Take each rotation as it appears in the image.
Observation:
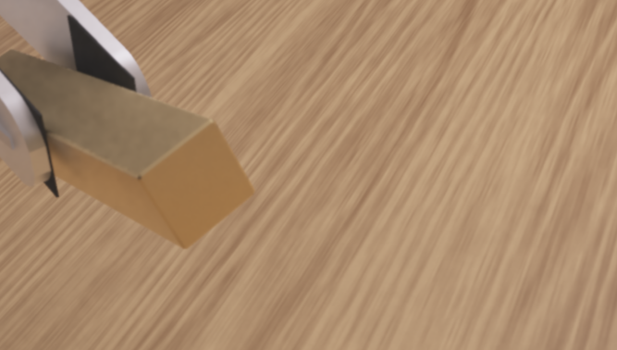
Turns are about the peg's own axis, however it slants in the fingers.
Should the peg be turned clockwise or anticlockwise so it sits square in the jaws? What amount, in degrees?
Clockwise, 14°
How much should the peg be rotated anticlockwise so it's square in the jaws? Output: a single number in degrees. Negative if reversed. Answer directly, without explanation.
-14
